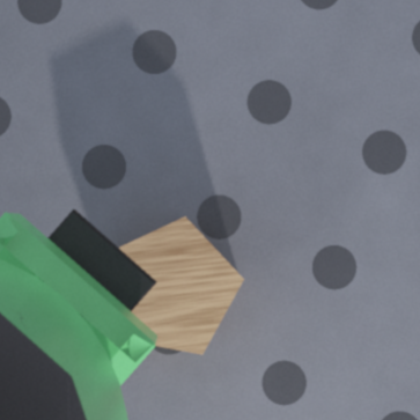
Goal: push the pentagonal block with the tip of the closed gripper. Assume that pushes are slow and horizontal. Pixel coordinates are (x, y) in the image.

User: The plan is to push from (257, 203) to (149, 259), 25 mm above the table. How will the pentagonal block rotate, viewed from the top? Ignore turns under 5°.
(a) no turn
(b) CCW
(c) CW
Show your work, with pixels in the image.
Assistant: In the image, it goes mostly left.
The center of mass is at (172, 285).
The push's line passes above the center of mass.
Pushing left, above the center of mass, turns it counterclockwise.
Answer: b
